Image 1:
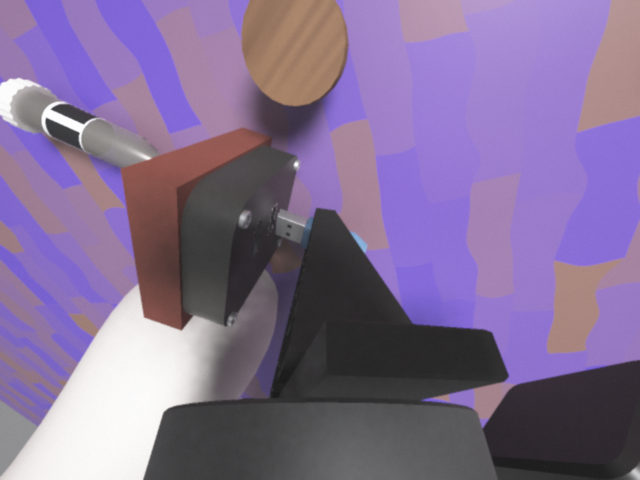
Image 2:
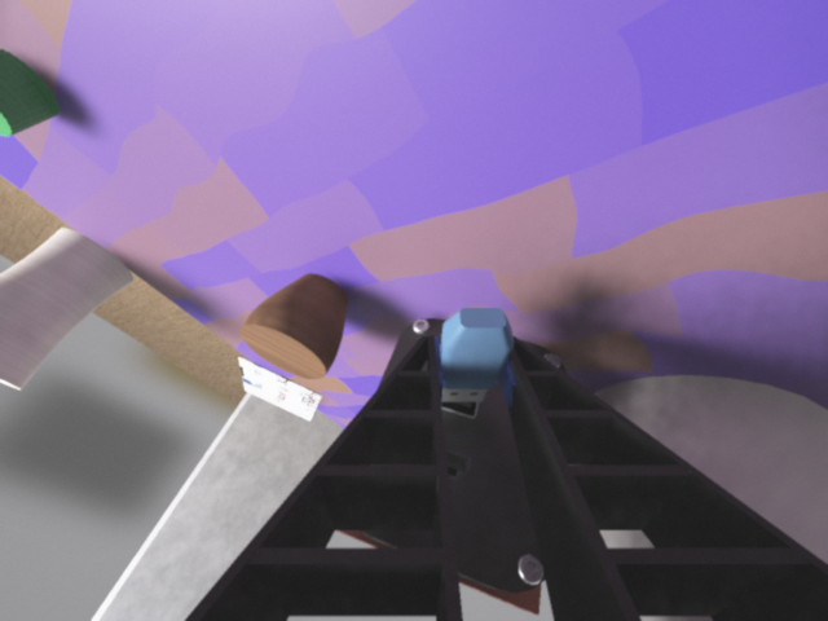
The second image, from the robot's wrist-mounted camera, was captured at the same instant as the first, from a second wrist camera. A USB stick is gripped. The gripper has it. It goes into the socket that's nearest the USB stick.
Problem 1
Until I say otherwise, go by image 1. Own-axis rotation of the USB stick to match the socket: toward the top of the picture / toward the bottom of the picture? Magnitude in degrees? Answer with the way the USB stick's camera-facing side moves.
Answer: 18.8° up
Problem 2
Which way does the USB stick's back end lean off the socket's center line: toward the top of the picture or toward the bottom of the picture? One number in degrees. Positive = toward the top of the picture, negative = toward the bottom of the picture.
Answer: -1.7
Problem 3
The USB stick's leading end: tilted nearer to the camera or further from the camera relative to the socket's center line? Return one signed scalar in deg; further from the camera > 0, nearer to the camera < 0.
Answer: 0.6
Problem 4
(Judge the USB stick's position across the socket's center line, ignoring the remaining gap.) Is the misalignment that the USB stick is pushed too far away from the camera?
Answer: Yes
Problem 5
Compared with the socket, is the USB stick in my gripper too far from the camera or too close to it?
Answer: It's too far from the camera.
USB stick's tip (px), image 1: [277, 221]
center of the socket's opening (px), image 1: [272, 219]
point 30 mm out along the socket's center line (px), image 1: [342, 243]
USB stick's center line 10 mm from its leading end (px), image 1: [300, 230]
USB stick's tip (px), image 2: [461, 394]
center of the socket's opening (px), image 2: [454, 402]
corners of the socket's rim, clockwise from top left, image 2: [435, 387], [477, 400], [473, 417], [430, 403]
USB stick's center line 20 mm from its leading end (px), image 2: [470, 360]
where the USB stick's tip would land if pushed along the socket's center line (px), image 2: [460, 397]
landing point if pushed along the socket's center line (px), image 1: [273, 220]
